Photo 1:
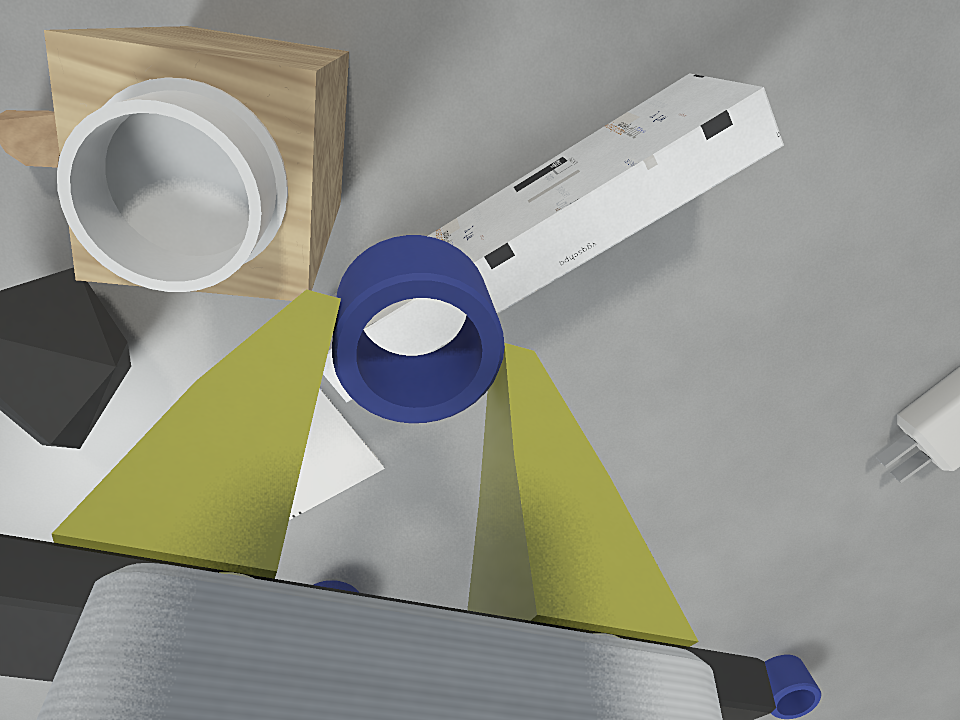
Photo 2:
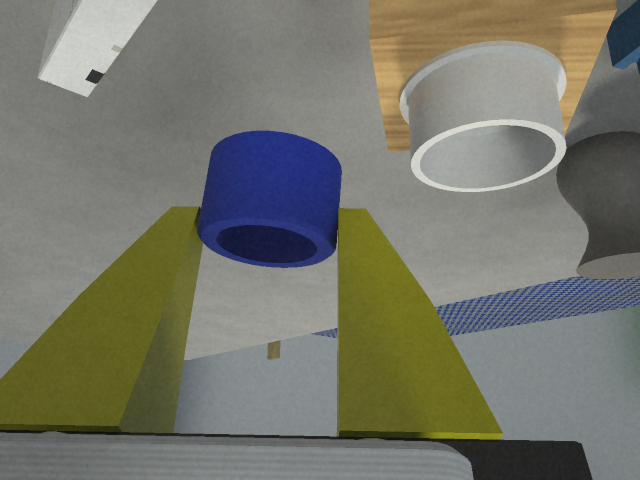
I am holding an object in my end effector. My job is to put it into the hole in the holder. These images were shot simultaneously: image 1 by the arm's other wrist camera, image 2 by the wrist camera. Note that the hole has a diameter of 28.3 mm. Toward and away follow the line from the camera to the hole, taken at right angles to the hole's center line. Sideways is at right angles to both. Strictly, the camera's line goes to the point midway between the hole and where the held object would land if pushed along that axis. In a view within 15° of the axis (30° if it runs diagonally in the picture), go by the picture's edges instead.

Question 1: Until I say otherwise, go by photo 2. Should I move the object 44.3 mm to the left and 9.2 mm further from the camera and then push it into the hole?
Not yet. That move goes the wrong way. Swing the object's back end 3 deg to the right and 2 deg further from the camera, pivoting on its leading end. Move the object 44.3 mm to the right and 9.2 mm further from the camera. Then slide it straight in.
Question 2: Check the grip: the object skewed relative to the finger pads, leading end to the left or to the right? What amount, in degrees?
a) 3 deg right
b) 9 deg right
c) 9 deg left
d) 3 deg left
a
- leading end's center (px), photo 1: (413, 307)
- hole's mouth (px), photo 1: (161, 202)
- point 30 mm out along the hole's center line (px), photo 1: (86, 259)
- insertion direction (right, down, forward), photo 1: [-0.10, -0.45, 0.89]
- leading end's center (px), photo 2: (276, 167)
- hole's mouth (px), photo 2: (485, 160)
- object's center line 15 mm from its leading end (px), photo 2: (268, 233)
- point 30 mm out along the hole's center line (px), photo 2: (498, 294)
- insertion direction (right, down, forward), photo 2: [0.02, -0.94, 0.34]
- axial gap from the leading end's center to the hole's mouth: 4.7 mm
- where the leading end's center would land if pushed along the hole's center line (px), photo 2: (277, 148)
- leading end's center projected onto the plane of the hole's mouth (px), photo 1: (412, 298)
